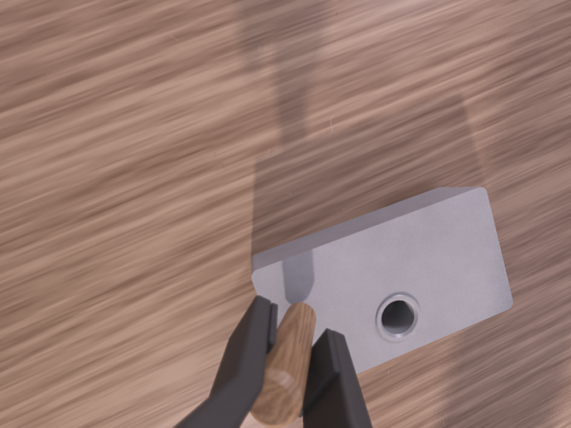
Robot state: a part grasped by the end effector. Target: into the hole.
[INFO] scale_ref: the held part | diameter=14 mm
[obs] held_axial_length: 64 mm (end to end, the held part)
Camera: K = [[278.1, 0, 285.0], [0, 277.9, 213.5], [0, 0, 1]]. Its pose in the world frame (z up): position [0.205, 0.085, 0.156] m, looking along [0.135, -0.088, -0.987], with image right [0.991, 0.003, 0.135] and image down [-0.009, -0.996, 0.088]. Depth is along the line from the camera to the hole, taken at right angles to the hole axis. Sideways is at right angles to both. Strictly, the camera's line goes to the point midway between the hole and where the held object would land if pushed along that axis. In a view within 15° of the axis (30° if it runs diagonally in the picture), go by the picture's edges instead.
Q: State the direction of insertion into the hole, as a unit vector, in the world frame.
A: [0.00, 0.00, -1.00]

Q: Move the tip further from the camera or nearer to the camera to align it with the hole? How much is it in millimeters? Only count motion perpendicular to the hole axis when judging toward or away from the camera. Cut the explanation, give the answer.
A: Further, 36.2 mm

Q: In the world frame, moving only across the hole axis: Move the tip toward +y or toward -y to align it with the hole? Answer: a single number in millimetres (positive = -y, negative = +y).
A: 5.7

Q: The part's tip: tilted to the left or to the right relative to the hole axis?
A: Right

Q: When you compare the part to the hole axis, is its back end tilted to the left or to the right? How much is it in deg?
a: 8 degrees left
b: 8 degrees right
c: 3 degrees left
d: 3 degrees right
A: a

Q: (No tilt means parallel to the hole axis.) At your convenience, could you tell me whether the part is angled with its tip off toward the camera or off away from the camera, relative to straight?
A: Away

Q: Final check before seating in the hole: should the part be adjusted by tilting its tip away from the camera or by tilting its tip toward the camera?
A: It should be adjusted by tilting its tip 17° toward the camera.

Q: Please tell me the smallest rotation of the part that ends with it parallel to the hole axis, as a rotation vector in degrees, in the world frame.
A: [8, 17, 0]
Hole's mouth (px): [399, 318]
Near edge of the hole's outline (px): [389, 305]
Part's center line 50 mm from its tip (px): [282, 372]
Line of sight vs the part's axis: 19 degrees
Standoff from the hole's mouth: 3.6 mm
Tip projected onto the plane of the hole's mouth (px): [299, 313]
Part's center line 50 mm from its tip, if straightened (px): [335, 396]
